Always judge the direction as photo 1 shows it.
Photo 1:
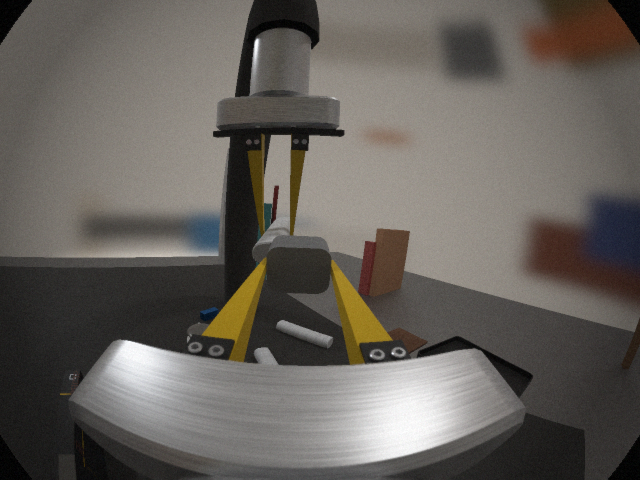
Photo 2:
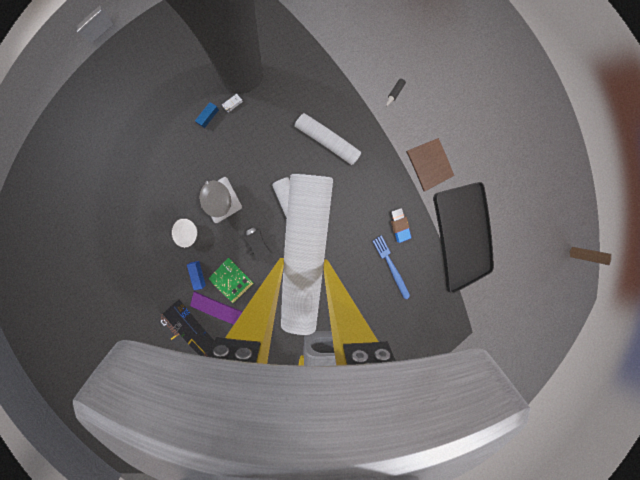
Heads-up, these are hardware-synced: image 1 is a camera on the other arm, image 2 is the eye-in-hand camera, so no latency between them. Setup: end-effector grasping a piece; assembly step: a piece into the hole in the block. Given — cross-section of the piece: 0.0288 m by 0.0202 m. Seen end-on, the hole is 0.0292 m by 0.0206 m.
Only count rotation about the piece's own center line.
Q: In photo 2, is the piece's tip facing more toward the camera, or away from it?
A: away
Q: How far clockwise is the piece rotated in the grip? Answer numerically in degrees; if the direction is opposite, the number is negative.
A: -9
